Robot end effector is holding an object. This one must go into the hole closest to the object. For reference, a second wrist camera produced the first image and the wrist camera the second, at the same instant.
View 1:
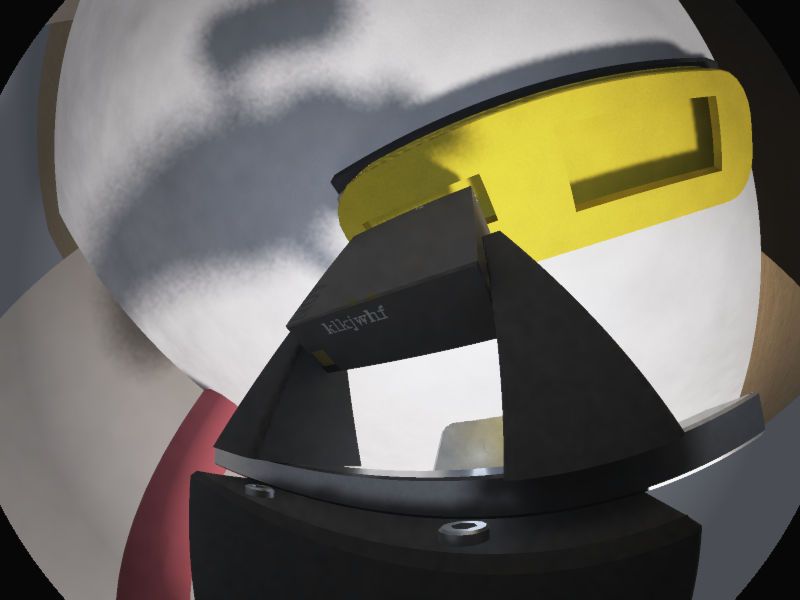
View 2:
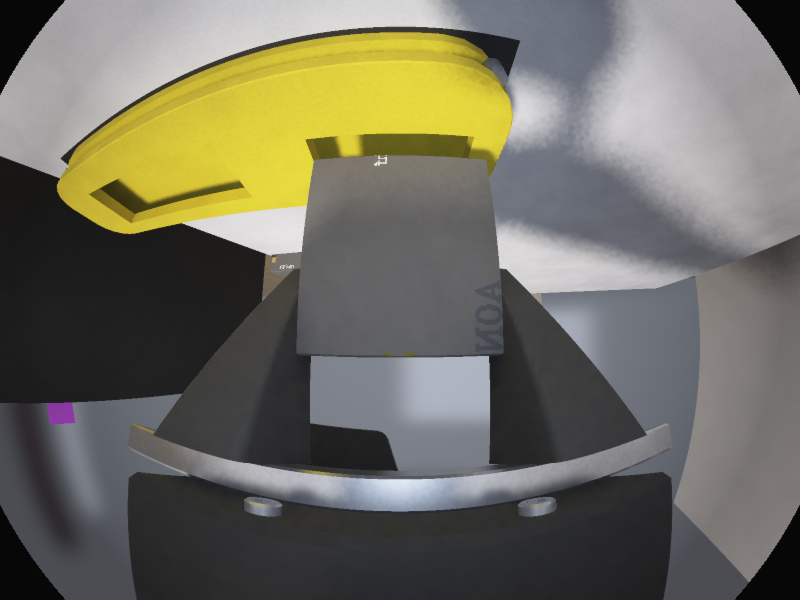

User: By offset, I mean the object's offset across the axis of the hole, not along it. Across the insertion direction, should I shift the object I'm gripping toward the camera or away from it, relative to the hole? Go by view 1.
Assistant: I should shift it toward the camera.

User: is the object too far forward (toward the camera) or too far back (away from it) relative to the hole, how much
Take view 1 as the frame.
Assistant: too far back, 1.7 mm

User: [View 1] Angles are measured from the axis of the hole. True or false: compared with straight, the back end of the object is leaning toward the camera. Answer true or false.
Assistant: true

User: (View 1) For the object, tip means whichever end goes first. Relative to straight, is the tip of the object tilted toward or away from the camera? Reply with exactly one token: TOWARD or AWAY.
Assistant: AWAY

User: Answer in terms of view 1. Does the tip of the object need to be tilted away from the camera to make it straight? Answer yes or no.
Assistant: no

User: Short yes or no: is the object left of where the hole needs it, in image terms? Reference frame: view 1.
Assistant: Yes

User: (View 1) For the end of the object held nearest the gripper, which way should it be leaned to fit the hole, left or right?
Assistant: right

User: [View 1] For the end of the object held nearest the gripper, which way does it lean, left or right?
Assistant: left
